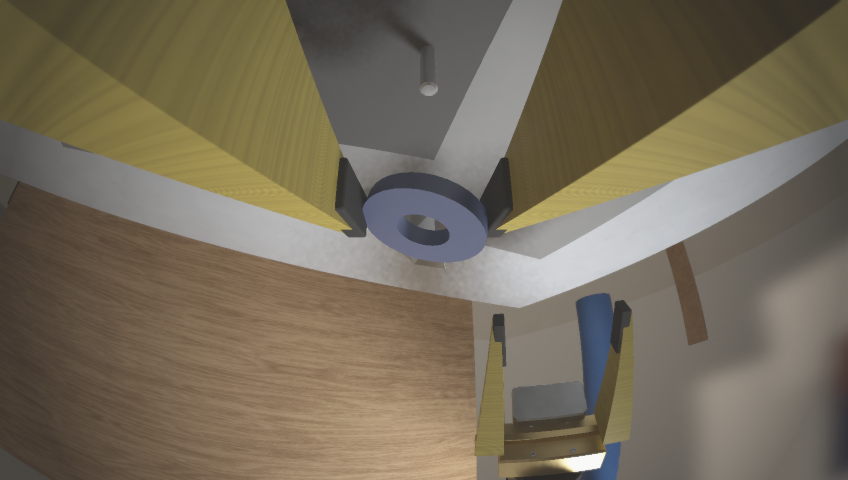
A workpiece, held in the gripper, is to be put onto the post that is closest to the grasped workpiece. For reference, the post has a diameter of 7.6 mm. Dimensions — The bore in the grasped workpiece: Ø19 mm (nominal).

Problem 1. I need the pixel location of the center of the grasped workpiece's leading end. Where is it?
[427, 215]
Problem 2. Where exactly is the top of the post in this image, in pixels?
[428, 90]
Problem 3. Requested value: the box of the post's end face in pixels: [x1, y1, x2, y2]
[422, 84, 435, 95]
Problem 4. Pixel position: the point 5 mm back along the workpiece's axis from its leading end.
[424, 226]
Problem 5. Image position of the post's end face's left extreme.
[422, 90]
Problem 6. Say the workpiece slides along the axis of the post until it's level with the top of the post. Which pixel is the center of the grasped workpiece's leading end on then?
[426, 122]
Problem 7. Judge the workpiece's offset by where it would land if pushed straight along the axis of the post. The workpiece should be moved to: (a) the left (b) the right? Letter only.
b
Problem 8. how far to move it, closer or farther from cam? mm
closer, 18.3 mm
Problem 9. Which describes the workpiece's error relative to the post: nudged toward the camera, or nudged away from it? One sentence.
It's nudged away from the camera.
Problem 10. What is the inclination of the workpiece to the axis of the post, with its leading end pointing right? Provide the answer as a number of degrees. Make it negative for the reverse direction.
14
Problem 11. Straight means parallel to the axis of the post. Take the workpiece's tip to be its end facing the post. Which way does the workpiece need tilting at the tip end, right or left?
Left
